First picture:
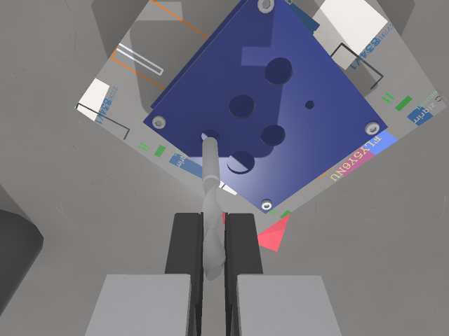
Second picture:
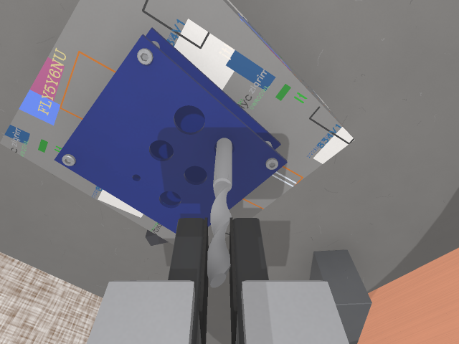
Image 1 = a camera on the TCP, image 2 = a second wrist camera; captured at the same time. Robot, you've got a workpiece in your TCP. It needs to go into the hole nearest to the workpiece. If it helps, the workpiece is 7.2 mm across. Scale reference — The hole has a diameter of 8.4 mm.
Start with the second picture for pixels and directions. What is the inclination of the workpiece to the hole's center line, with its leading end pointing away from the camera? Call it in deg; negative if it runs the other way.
-1

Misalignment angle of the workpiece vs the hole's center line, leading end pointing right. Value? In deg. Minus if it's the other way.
2

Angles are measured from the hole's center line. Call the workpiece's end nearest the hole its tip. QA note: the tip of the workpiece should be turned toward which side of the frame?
Left

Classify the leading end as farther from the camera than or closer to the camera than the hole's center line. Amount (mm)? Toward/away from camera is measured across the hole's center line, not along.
closer, 2.6 mm

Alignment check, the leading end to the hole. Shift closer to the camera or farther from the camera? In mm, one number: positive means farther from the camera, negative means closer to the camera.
2.6
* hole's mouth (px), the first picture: (209, 137)
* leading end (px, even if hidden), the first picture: (209, 142)
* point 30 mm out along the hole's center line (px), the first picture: (208, 174)
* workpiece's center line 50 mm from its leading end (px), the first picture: (212, 213)
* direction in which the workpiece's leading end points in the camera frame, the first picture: [-0.03, -0.55, 0.84]
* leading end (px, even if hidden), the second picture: (224, 143)
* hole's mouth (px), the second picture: (224, 148)
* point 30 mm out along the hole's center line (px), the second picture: (225, 186)
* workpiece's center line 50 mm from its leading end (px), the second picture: (220, 218)
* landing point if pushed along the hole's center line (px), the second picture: (224, 143)
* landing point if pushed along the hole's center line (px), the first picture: (209, 142)

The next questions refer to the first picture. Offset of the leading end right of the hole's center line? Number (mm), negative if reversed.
0.1

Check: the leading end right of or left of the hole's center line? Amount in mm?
right, 0.1 mm
